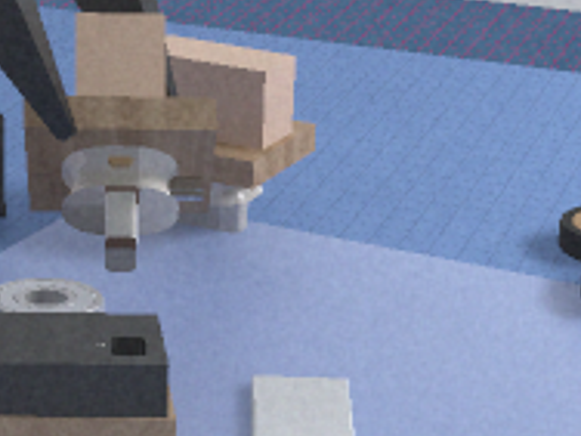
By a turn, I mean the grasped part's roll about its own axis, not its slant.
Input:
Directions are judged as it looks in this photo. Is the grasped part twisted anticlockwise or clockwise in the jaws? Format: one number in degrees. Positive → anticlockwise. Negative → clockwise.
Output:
-30
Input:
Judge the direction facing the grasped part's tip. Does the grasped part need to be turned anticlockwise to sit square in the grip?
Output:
Yes
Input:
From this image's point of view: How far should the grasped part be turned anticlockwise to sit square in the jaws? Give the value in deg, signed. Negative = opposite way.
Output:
30
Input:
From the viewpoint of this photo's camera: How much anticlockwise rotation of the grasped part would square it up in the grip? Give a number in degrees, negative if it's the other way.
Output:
30
